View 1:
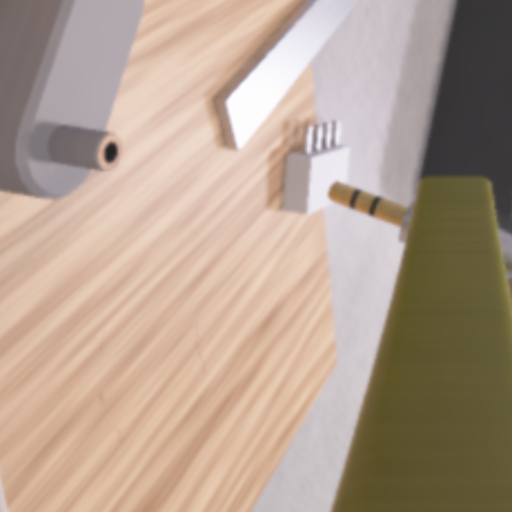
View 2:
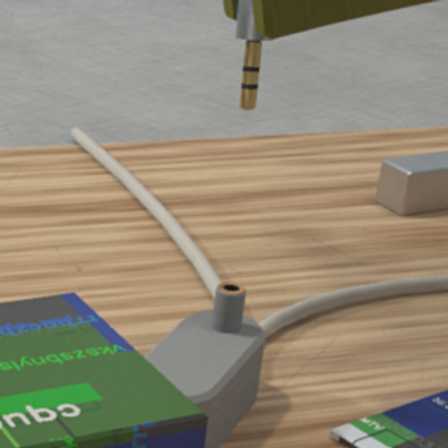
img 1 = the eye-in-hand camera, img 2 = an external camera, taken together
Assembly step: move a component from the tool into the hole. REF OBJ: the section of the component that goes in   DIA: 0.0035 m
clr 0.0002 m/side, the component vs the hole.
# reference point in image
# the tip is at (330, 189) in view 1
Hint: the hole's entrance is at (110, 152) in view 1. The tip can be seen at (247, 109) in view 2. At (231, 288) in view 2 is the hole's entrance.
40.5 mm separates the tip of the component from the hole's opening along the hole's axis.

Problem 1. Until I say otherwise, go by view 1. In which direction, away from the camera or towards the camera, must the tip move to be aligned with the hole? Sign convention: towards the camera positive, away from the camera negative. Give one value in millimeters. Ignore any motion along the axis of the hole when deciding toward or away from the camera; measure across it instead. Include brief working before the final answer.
View 1: tip at (330, 189), hole at (110, 152)
View 2: tip at (247, 109), hole at (231, 288)
Let g be the gap along the axis, d the offset away from view 1's camera, and s the offset downward in view 1
s ≈ 0.2 mm
In view 1 it looks 33.5 mm out along the axis: 0.8 g + 0.59 d = 33.5
In view 2 it looks -1.6 mm across the axis (right is positive): -0.99 d + 0.13 s = -1.6
Solving: g = 40.7 mm, d = 1.6 mm
=> 1.6
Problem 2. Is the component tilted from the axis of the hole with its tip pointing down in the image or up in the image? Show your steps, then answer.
Tip at (330, 189)
30 mm back along its center line: (501, 254)
If it were straight, that would be at (509, 219)
The difference has a component of 36.7 px down in the image
At about 6.42 px/mm, that's 36.7 / 6.42 = 5.7 mm
Its back end leans asin(5.7 / 30) = 11° that way, so its tip points up in the image
=> up
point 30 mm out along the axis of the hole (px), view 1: (268, 178)
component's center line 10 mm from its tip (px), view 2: (252, 59)
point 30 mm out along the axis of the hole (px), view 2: (248, 159)
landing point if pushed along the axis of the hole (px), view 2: (224, 286)
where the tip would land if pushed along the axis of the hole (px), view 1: (116, 154)
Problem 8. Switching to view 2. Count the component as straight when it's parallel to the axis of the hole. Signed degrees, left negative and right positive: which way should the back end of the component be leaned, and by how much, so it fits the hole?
+2°
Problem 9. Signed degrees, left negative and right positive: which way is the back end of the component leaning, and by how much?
-2°
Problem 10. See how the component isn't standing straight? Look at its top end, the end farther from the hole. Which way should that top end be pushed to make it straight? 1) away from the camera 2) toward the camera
2
